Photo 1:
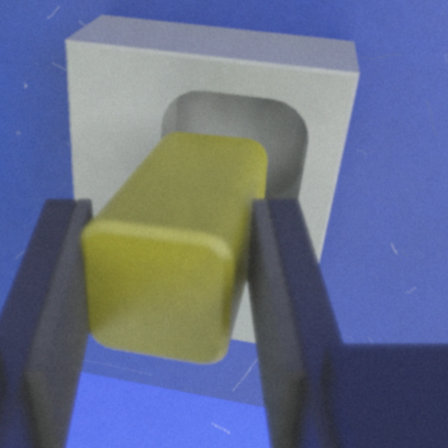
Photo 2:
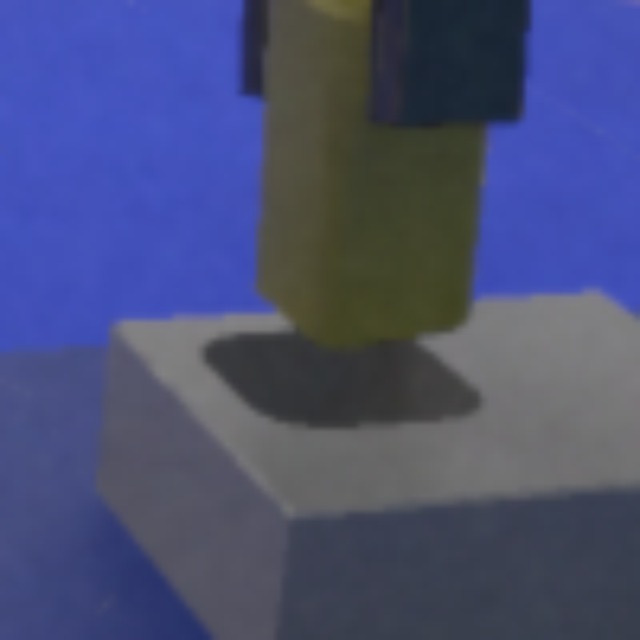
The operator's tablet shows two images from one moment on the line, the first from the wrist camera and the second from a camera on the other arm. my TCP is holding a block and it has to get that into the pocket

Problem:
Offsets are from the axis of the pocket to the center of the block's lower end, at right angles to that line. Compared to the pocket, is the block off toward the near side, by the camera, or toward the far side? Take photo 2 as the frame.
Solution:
Toward the near side, 1.8 mm.
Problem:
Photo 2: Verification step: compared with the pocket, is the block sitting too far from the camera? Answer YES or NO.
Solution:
NO
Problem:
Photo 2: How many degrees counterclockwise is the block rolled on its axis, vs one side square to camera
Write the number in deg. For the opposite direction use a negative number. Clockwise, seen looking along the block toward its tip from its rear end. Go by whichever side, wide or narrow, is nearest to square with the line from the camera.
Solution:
29
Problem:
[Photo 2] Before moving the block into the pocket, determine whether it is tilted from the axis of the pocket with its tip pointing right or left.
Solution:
right
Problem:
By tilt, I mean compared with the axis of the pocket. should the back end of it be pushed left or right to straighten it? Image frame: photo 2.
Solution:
right
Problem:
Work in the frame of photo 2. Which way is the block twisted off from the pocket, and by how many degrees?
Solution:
Counterclockwise, 3°
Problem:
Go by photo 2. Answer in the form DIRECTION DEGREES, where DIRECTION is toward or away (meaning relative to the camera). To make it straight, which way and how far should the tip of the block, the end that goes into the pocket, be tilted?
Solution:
toward 4
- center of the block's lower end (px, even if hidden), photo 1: (211, 184)
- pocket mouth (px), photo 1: (230, 164)
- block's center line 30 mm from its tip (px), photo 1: (164, 276)
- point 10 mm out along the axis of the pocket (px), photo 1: (222, 189)
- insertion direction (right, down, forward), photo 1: [0.19, -0.51, 0.84]
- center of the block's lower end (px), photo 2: (360, 309)
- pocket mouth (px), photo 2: (339, 375)
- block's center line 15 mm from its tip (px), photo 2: (371, 173)
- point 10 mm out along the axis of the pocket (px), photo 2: (350, 286)
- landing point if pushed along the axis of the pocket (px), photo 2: (350, 383)
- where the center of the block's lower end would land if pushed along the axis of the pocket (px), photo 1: (218, 164)
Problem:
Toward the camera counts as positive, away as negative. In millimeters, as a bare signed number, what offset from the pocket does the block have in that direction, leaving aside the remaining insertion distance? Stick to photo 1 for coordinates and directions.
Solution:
-0.7
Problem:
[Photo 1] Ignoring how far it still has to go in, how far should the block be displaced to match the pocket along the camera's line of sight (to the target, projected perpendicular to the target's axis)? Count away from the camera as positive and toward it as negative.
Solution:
-0.7 mm
